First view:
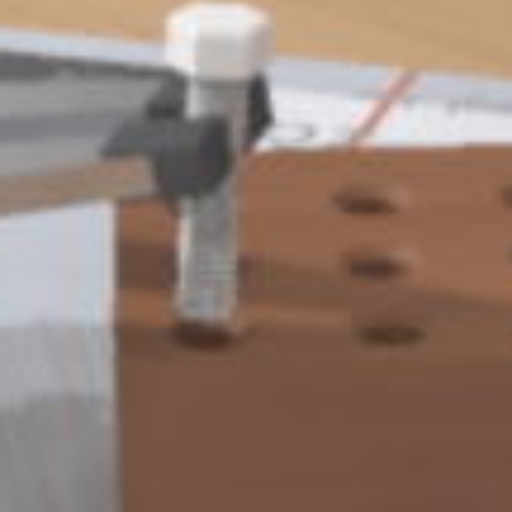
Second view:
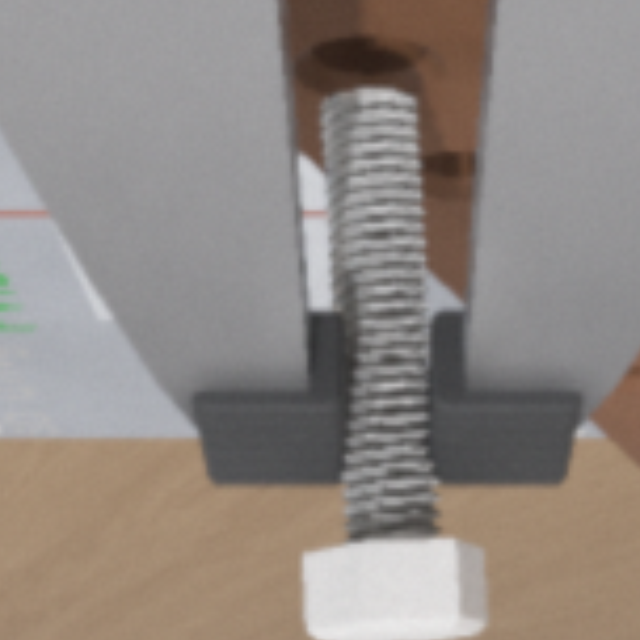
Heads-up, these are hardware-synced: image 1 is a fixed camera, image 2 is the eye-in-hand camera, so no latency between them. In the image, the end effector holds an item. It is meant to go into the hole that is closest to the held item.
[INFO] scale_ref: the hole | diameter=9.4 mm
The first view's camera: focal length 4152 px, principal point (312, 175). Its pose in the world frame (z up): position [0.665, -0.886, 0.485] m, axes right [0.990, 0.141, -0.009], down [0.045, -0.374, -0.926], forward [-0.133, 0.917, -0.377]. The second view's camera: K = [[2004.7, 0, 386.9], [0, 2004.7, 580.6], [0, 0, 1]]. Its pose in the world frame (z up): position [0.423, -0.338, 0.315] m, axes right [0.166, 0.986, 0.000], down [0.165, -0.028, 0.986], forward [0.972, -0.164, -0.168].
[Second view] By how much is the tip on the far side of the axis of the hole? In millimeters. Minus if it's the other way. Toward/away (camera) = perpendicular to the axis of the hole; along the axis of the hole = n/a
-0.8
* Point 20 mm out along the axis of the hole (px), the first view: (208, 199)
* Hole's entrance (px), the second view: (369, 69)
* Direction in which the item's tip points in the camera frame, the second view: [-0.06, -0.99, 0.11]
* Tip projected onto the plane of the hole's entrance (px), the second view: (368, 65)
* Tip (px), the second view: (368, 104)
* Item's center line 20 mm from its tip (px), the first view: (212, 175)
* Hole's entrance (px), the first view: (211, 332)

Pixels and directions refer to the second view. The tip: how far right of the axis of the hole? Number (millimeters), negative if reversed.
-0.1

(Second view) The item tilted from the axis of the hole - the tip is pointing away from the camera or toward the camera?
Toward
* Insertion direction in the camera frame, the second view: [0.00, -0.99, 0.17]
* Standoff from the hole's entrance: 3.3 mm
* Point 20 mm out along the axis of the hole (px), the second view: (368, 307)
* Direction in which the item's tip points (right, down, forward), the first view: [-0.06, 0.94, 0.34]

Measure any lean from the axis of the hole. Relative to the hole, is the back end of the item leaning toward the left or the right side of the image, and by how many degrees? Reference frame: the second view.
Toward the right side, 3 degrees

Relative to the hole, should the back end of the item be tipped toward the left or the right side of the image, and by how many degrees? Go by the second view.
Toward the left side, 3 degrees
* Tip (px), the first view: (205, 309)
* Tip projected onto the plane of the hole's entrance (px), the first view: (205, 331)

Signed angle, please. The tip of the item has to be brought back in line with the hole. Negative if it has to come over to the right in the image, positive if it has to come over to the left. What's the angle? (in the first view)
-4°

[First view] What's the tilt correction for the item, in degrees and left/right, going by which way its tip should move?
4° right
